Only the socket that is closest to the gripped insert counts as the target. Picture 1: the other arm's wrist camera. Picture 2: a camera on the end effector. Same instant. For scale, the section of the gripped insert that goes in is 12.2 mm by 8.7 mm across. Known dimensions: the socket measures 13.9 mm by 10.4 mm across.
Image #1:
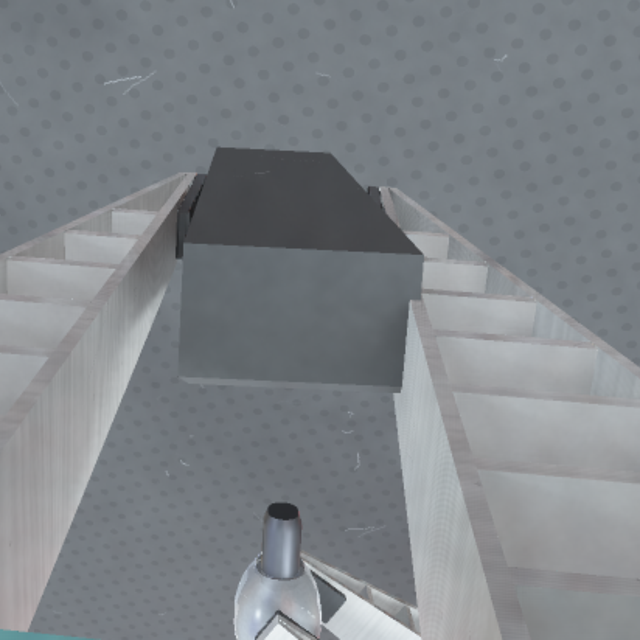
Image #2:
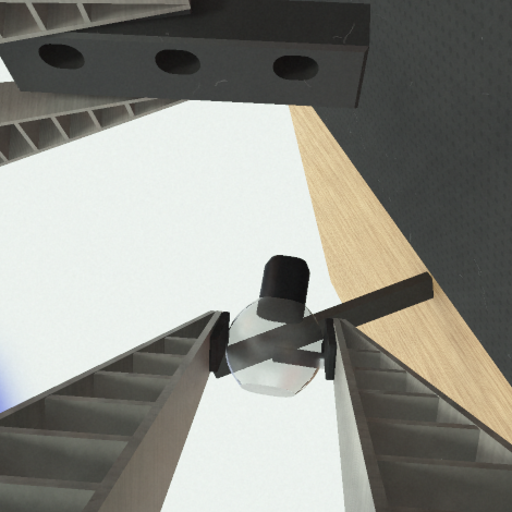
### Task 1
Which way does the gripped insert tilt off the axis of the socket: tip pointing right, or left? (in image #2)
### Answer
right
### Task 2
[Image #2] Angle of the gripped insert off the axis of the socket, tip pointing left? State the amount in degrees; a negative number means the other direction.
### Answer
-5
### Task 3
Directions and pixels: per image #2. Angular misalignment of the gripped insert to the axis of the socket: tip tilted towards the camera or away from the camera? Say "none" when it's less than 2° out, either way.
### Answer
none
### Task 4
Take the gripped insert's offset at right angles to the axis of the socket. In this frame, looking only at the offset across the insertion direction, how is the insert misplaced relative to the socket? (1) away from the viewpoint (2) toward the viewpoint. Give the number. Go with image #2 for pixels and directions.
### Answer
2
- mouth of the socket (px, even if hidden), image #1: (293, 237)
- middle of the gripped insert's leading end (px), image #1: (283, 511)
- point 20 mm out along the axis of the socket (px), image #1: (288, 326)
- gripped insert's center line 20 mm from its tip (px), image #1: (278, 595)
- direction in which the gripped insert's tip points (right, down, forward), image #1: [0.05, -1.00, -0.04]
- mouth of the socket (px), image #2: (295, 68)
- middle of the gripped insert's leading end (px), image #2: (288, 261)
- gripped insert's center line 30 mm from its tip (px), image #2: (270, 370)
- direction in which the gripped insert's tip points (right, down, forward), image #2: [0.16, -0.93, 0.32]
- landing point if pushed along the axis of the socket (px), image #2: (302, 65)
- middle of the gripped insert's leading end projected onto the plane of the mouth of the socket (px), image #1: (299, 235)
